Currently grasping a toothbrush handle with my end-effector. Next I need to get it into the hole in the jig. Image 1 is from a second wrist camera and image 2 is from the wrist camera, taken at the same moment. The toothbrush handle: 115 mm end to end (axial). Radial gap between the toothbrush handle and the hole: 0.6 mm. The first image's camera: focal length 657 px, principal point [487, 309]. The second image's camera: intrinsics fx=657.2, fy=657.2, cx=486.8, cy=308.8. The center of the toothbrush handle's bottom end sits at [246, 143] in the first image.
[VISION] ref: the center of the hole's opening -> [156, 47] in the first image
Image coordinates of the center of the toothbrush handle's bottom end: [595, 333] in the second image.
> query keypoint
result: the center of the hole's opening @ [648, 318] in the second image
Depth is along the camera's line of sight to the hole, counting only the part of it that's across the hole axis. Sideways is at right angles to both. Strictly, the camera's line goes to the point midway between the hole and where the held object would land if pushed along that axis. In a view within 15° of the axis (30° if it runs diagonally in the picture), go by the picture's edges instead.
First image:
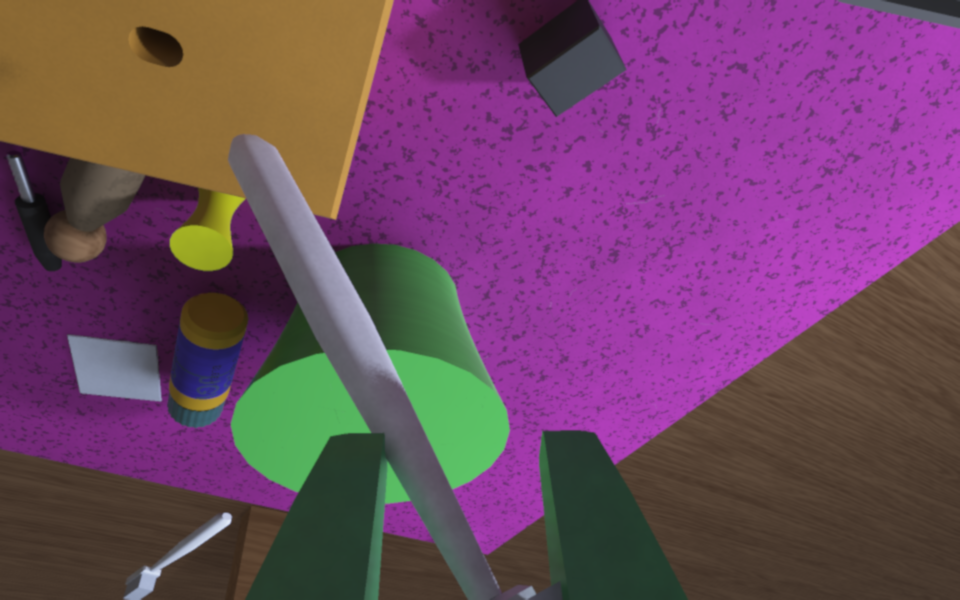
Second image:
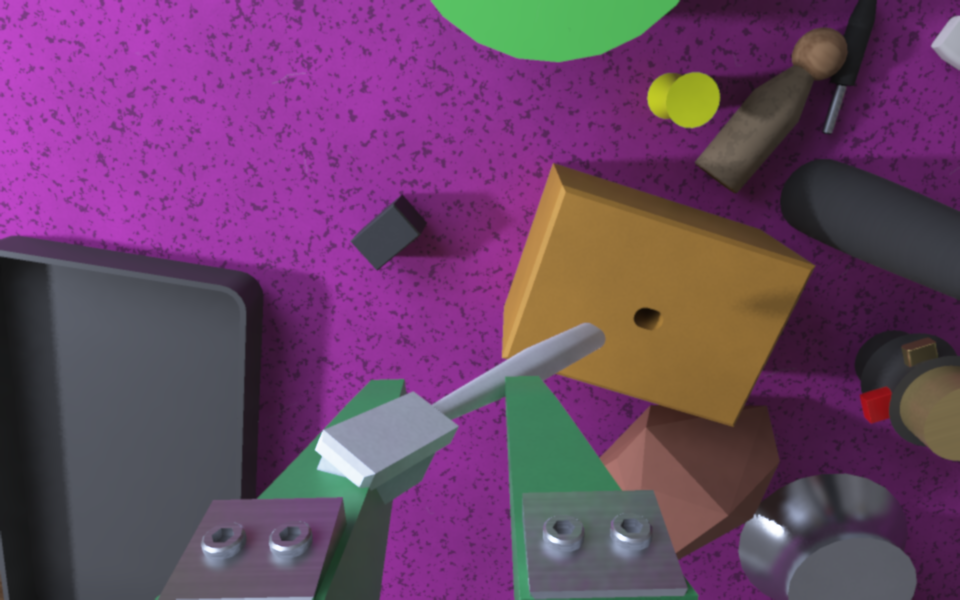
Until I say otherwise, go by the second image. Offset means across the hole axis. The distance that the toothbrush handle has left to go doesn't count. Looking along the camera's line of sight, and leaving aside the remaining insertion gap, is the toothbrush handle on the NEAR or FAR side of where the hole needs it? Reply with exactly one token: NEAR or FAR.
NEAR
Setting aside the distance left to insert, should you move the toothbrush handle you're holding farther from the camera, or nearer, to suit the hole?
Farther
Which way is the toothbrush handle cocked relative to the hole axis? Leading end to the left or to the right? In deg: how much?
Right, 19°
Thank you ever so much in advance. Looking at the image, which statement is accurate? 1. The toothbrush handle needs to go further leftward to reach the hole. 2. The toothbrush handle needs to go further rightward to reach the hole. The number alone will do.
2
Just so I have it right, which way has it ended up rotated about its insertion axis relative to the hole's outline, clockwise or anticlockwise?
Clockwise
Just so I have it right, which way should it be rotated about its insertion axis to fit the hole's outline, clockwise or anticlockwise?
Anticlockwise
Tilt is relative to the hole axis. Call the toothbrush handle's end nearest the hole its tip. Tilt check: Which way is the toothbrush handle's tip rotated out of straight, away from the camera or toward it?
The tip is rotated 21° away from the camera.
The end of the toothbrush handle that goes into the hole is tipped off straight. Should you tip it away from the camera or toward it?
toward
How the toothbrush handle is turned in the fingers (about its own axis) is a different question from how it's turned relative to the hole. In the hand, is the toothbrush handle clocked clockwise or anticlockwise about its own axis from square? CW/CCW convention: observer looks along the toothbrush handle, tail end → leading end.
Clockwise
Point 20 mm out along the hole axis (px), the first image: [126, 95]
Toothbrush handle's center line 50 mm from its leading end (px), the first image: [357, 354]
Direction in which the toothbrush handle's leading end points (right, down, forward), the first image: [-0.50, -0.74, 0.45]
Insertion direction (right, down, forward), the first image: [-0.07, -0.72, 0.69]
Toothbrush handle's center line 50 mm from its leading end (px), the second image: [525, 369]
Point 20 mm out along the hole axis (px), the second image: [660, 341]
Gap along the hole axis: 26.9 mm
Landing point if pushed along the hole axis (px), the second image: [586, 303]
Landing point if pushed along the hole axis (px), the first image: [269, 74]
